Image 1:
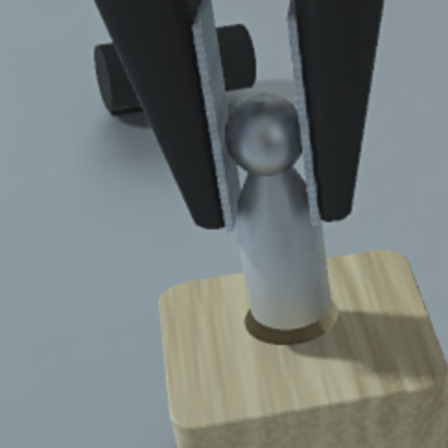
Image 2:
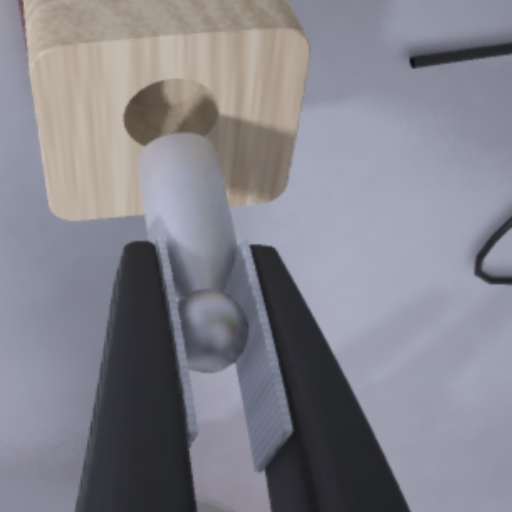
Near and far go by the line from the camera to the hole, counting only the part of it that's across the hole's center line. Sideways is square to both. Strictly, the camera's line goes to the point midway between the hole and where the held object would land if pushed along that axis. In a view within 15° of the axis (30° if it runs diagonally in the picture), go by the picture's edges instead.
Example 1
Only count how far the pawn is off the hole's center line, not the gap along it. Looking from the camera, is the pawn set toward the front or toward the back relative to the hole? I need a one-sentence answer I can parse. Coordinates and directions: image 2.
It is set toward the back.

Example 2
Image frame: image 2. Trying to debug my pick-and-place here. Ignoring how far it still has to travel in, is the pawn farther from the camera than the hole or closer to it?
Farther

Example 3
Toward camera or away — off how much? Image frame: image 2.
4.7 mm away from the camera.

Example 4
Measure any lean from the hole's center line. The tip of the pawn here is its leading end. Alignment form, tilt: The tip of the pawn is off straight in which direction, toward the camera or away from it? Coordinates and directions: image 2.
The tip is off straight by 3° toward the camera.

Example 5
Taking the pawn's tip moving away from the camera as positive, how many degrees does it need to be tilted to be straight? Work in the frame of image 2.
3°

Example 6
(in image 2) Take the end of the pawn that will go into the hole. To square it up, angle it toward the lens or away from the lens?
Away from the lens
